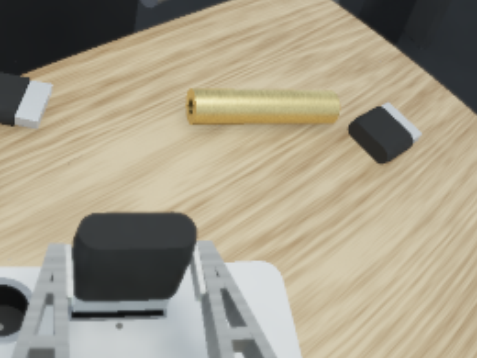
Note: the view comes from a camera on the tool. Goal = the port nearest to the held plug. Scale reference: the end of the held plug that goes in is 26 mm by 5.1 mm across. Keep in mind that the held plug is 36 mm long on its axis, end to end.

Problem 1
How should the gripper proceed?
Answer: It's lined up and straight, so slide it straight in.
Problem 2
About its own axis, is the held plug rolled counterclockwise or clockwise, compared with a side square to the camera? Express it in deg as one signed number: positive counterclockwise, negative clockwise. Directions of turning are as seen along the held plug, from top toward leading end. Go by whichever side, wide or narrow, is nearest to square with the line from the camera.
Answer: 18
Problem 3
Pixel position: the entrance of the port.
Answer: (117, 308)
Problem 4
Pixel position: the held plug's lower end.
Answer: (119, 302)
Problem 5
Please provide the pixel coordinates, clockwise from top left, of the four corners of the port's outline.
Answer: (71, 301), (161, 299), (164, 315), (71, 318)
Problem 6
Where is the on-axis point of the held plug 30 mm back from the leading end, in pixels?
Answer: (134, 245)
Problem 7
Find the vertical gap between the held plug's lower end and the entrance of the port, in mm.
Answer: 3.6 mm
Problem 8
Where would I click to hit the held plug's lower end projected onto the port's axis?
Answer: (119, 303)
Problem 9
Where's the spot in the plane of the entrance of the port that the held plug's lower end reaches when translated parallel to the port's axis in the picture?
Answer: (117, 308)
